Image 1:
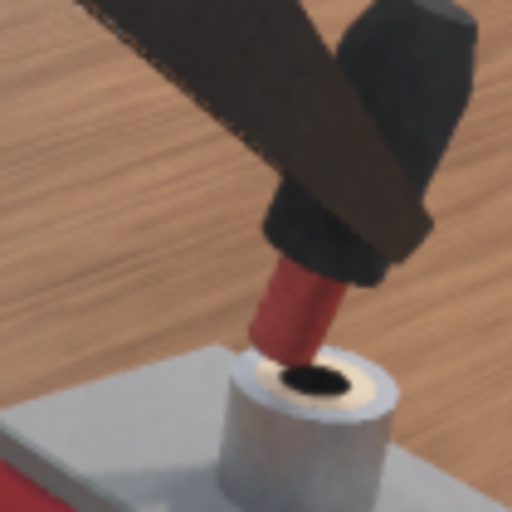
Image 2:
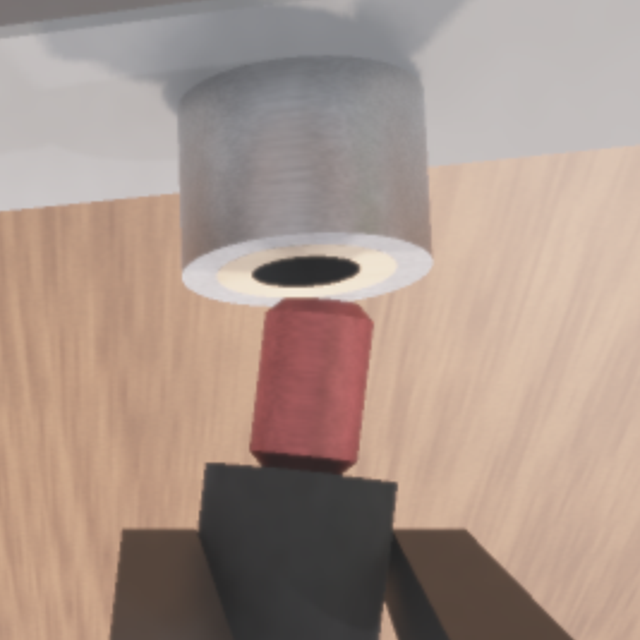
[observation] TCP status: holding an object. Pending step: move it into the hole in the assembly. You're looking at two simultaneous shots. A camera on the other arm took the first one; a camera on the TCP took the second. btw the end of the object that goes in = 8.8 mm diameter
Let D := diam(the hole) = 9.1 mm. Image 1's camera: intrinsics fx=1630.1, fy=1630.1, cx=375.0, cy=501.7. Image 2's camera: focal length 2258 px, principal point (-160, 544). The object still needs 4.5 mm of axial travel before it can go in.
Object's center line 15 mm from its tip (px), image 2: (299, 484)
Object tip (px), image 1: (277, 352)
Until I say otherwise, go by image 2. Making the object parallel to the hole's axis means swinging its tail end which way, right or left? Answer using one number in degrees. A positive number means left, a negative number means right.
-9
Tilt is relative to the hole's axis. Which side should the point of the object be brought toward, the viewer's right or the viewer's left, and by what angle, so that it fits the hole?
The viewer's left, 9°
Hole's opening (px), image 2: (305, 271)
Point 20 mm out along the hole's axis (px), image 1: (342, 228)
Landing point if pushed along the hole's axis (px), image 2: (319, 249)
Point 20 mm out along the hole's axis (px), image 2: (315, 503)
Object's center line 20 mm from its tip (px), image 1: (343, 205)
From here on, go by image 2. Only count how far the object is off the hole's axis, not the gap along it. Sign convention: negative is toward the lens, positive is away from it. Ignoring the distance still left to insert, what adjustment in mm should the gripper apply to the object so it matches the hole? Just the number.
6.1
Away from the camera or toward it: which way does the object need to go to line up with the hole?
away
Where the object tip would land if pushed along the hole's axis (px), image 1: (272, 386)
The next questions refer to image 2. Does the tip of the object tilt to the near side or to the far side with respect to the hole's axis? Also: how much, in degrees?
11° to the near side
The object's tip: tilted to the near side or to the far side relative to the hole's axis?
Near side
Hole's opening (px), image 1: (315, 380)
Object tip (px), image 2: (321, 301)
